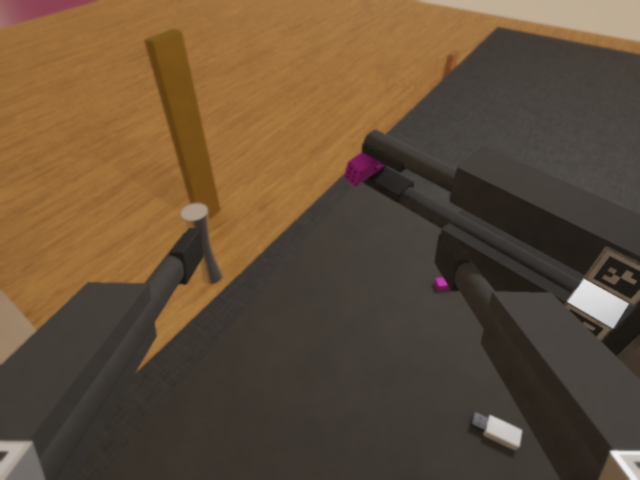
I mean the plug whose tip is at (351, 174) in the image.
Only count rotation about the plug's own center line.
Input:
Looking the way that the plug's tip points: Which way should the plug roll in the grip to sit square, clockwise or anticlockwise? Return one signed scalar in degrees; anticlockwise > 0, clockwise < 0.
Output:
-15.7
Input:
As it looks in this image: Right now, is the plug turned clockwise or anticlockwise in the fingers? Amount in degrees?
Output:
Clockwise, 15.7 degrees
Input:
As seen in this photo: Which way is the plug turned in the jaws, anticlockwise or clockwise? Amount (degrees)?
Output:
Clockwise, 15.7 degrees
